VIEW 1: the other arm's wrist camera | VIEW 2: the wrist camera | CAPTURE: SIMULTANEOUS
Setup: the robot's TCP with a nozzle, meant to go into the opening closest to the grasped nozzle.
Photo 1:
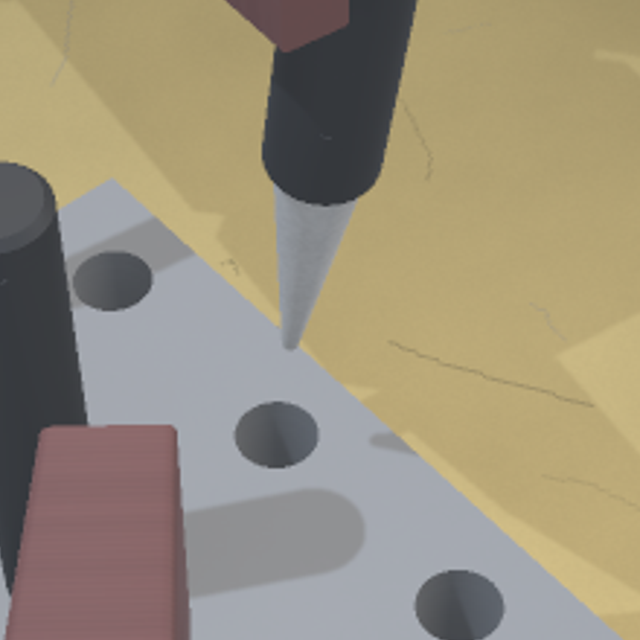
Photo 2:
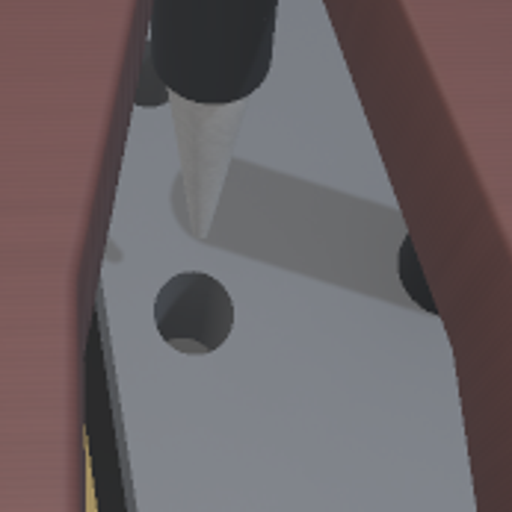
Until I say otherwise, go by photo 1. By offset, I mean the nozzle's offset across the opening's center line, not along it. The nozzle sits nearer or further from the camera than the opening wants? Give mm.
Nearer, 3.5 mm.
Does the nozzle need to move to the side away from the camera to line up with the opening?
Yes
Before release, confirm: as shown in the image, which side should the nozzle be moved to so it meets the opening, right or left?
Left
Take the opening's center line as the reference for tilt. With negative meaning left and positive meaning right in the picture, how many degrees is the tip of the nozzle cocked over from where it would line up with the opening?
-6°
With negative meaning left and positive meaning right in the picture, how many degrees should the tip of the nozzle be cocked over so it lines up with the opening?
6°
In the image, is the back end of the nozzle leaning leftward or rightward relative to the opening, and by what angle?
Rightward, 6°
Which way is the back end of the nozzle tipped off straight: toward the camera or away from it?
The back end is tipped toward the camera.
